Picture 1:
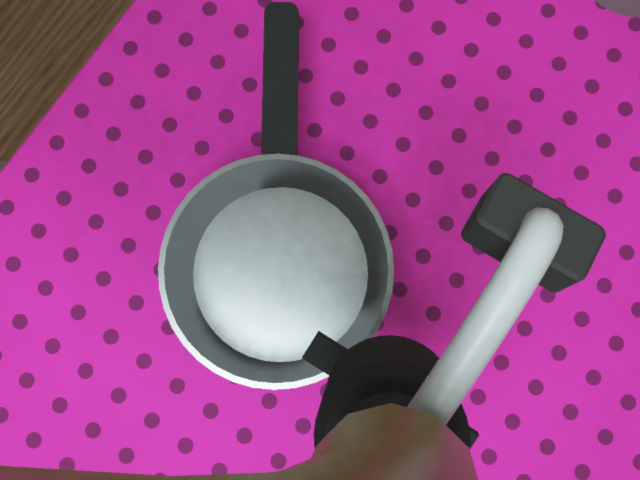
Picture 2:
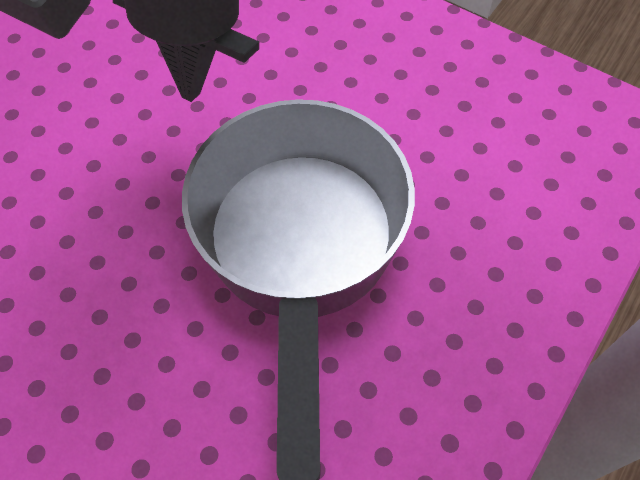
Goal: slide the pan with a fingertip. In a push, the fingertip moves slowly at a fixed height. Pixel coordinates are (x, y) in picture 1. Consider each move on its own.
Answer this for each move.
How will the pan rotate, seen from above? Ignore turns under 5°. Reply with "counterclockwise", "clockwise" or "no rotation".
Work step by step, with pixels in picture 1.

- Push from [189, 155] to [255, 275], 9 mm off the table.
Center of mass: [279, 262]
Looking along the push, its line passes 18 mm right of the center of mass.
Pushing on the right turns it counterclockwise.
Answer: counterclockwise

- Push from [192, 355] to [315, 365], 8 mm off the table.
Center of mass: [279, 262]
Looking along the push, its line passes 65 mm right of the center of mass.
Pushing on the right turns it counterclockwise.
Answer: counterclockwise

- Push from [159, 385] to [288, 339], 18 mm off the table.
Center of mass: [279, 262]
Looking along the push, its line passes 49 mm right of the center of mass.
Pushing on the right turns it counterclockwise.
Answer: counterclockwise
